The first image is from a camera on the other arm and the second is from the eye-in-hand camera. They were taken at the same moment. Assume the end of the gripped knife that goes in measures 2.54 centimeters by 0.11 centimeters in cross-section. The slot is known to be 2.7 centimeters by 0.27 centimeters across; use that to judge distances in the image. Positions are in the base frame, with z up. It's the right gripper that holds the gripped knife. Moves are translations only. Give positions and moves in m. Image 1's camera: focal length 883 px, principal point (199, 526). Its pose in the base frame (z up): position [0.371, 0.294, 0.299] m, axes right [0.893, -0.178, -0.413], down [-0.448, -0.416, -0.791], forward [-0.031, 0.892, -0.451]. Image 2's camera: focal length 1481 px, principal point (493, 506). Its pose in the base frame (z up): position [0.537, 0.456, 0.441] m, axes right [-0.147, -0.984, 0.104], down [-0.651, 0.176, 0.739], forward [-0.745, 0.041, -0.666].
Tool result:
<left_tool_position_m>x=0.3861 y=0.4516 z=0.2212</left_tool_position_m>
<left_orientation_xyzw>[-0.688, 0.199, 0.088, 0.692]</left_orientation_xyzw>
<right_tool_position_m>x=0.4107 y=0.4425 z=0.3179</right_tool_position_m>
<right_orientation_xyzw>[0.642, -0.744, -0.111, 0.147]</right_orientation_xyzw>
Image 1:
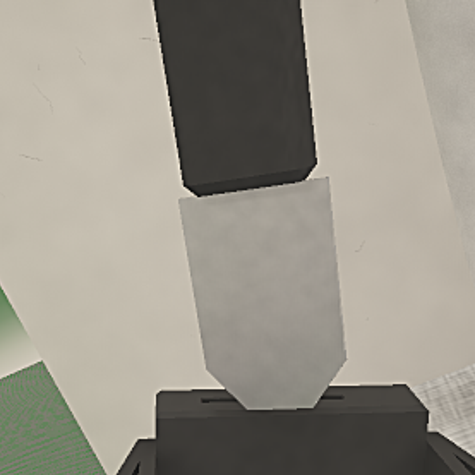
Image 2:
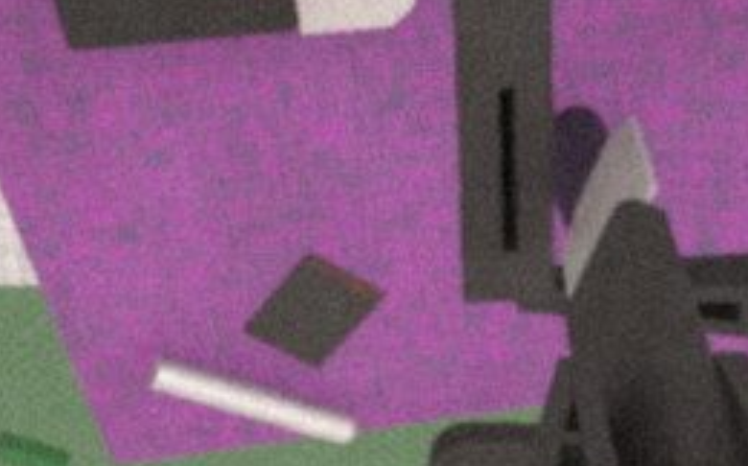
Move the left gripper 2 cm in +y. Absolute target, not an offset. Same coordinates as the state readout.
x=0.3861 y=0.4716 z=0.2212

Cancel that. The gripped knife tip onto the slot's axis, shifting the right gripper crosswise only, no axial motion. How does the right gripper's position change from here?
x=0.0020 y=0.0138 z=-0.0009
